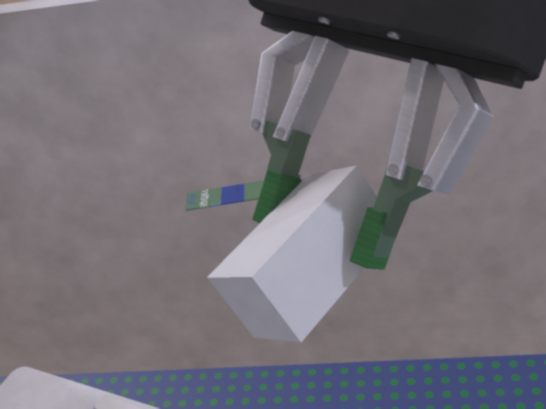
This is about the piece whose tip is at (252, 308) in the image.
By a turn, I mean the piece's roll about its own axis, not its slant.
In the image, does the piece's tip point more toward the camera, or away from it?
toward
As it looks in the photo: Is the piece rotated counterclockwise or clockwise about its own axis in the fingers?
counterclockwise
